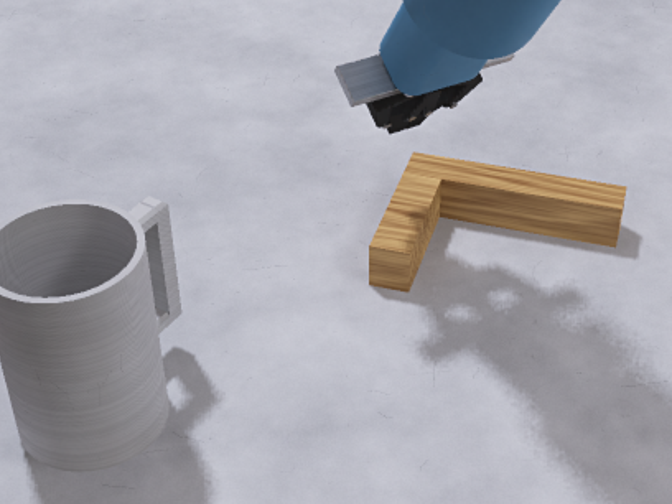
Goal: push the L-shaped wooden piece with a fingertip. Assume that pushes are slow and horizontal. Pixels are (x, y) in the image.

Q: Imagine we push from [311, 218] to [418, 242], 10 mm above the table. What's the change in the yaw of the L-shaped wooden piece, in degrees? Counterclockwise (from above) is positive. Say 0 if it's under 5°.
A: 32

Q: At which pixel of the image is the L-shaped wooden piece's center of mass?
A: [475, 210]

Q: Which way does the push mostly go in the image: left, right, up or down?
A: right
